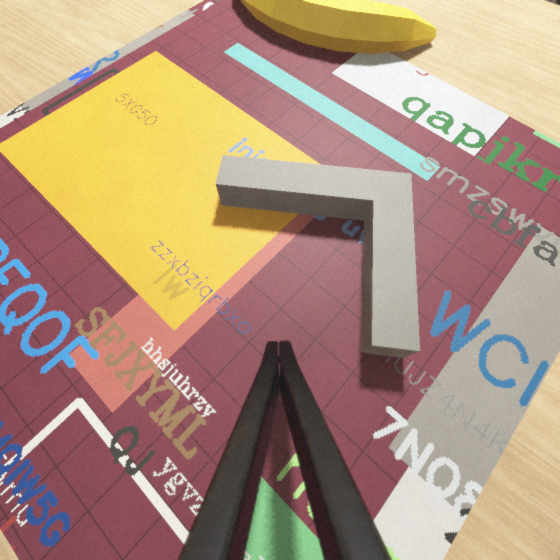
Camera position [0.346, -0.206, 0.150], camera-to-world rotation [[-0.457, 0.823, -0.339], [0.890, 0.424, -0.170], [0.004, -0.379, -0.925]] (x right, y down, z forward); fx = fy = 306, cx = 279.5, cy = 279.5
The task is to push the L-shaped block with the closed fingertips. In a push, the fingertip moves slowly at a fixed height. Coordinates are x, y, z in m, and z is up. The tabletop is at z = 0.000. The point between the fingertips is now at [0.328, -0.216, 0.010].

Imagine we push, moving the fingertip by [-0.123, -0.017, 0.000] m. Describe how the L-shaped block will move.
It slides, and turns clockwise by about 15° (seen from above).

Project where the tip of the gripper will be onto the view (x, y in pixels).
[348, 156]
